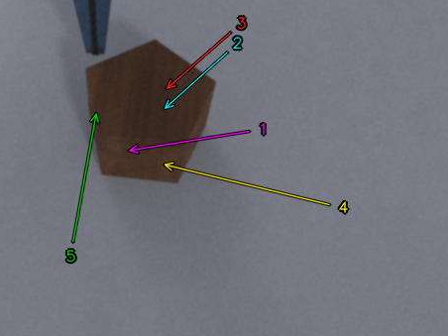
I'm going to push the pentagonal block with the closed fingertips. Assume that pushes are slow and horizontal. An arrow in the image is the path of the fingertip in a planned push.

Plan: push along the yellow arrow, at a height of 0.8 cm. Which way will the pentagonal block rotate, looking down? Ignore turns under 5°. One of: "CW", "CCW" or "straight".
CW
